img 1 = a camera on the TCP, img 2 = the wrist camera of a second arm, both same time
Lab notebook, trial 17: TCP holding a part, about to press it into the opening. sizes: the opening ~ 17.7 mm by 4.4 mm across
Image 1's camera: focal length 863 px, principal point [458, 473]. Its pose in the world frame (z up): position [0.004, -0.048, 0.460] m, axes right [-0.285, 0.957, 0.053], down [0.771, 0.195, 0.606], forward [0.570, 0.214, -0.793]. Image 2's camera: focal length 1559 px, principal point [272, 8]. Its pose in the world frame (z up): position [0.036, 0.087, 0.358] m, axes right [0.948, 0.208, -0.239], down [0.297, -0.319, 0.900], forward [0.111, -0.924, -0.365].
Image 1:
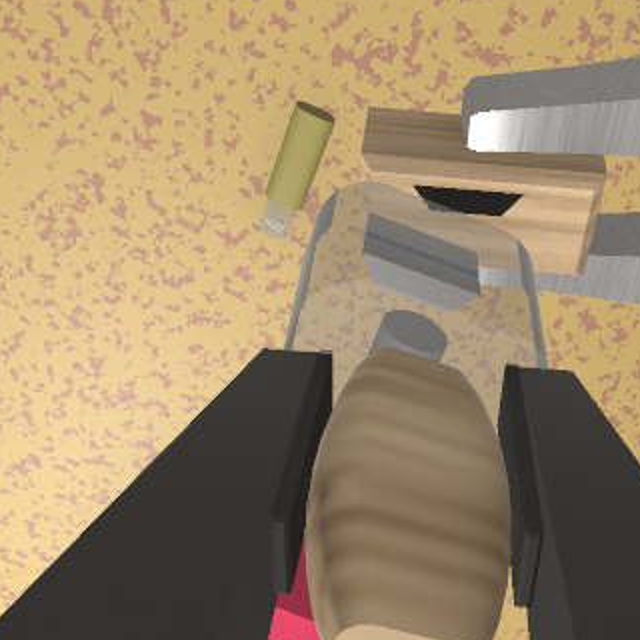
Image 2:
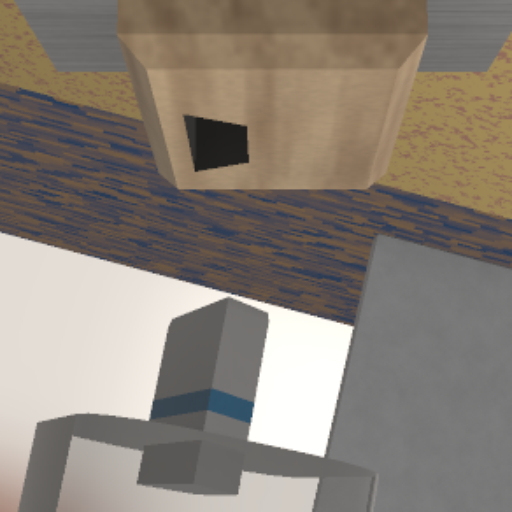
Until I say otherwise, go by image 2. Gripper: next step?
Swing the part's tail end 10 degrees right, pivoting on its tip. Turn it 18 degrees counterclockwise, as seen from its tail end. Shift the part 7.1 mm towards the camera. Then push it straight in.
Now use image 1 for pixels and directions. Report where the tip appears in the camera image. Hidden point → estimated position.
[418, 243]
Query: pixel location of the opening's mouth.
[467, 201]
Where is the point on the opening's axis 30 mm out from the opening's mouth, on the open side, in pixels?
[464, 328]
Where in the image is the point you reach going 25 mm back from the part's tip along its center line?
[415, 332]
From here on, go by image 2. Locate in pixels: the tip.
[223, 314]
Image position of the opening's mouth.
[218, 145]
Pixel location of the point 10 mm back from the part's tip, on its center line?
[197, 446]
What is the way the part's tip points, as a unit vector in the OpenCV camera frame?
[0.18, -0.92, 0.34]
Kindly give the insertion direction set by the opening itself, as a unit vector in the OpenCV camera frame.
[0.00, -0.95, 0.33]
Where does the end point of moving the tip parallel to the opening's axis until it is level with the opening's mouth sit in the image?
[224, 166]
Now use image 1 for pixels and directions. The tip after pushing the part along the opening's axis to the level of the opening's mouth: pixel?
[422, 199]
